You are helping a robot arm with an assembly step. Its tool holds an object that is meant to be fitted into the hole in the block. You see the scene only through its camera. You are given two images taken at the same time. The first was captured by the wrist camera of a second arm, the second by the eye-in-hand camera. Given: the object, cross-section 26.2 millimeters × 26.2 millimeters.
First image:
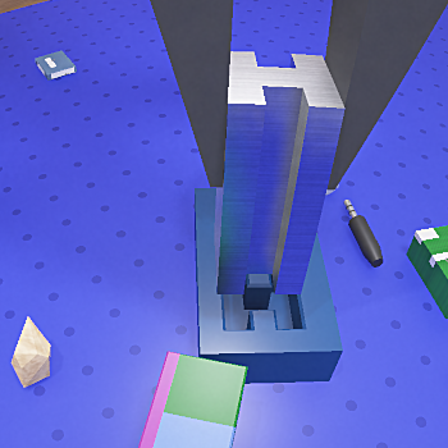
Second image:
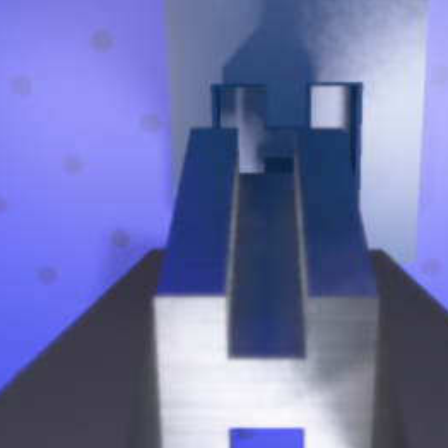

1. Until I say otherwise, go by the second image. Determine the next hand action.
Move the object 4.0 mm right and 1.2 mm toward the camera. Then guide it straight in.
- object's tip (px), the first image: (255, 262)
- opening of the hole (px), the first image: (261, 296)
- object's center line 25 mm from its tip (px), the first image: (263, 205)
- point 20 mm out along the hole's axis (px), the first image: (267, 259)
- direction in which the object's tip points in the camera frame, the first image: [0.01, 0.61, 0.79]
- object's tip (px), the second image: (266, 198)
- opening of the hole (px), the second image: (287, 156)
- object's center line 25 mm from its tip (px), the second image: (266, 255)
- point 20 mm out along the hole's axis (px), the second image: (289, 192)
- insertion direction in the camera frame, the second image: [0.00, -0.46, 0.89]
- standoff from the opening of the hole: 19.7 mm
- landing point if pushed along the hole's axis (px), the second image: (266, 162)
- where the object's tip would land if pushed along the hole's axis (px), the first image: (250, 299)
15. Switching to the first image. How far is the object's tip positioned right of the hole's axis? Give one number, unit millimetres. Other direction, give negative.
-3.6
